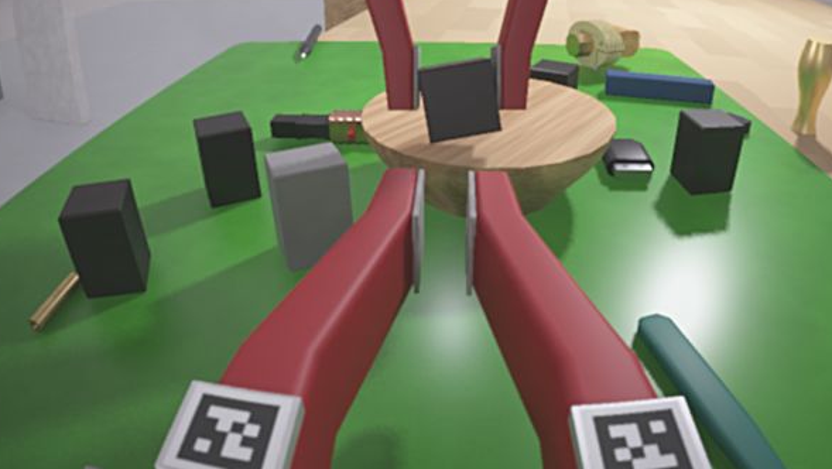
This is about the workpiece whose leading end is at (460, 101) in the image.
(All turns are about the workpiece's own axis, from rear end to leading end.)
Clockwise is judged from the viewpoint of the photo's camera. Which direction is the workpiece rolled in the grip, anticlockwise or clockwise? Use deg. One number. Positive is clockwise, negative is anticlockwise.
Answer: -10
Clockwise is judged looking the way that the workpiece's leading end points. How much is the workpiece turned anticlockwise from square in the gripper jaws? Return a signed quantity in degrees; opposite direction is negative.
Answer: -10
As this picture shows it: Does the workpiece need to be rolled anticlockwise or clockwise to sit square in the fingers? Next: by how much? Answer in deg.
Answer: clockwise, 10°
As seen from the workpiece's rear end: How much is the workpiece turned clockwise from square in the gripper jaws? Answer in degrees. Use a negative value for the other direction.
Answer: +10
